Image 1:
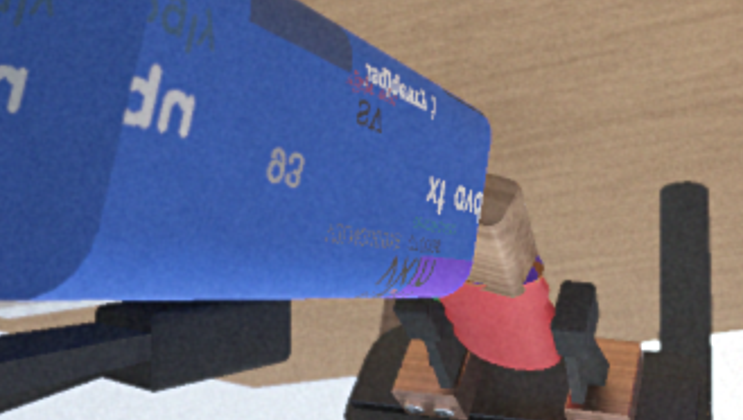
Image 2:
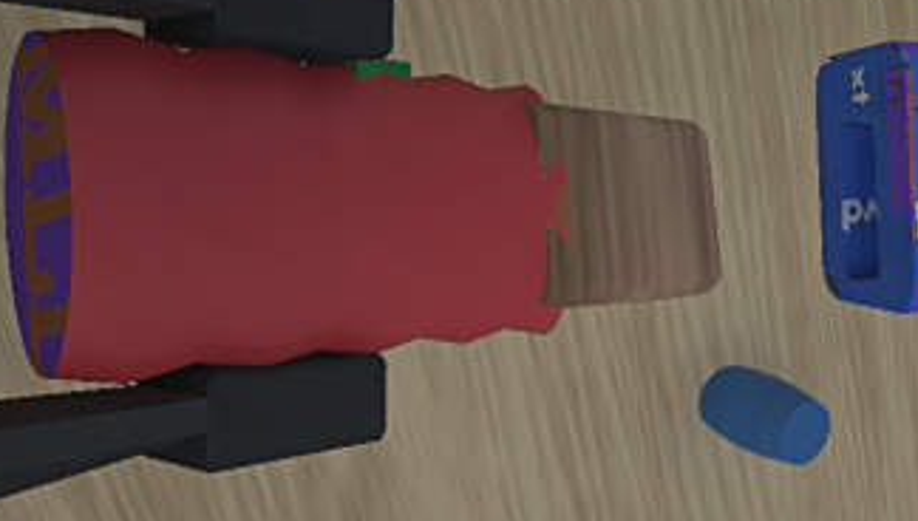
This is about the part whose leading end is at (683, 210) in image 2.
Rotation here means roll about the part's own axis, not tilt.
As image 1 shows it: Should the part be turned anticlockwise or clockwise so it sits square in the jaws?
Anticlockwise

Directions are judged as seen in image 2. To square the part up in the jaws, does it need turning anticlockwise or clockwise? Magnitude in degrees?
Clockwise, 9°

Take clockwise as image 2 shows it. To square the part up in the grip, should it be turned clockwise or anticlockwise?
Clockwise

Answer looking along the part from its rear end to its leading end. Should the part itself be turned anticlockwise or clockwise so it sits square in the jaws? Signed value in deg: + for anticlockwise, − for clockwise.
-9
